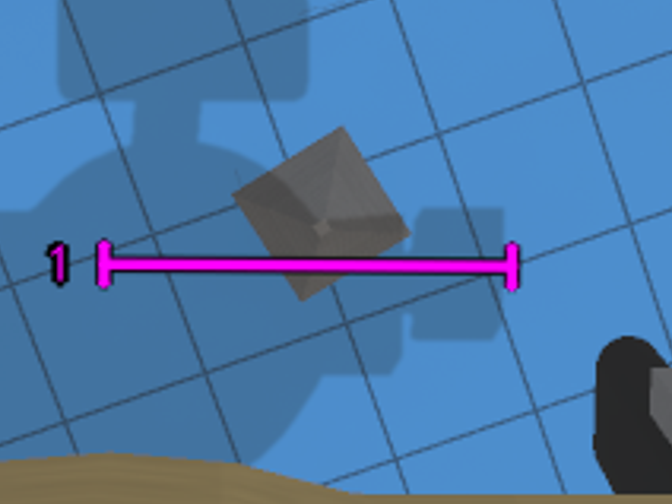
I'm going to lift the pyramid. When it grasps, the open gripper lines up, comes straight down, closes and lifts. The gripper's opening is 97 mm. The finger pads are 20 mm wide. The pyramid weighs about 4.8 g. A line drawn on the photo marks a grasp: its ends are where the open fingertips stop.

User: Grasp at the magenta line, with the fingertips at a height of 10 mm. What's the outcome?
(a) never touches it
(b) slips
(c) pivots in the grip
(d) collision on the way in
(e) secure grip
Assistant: b
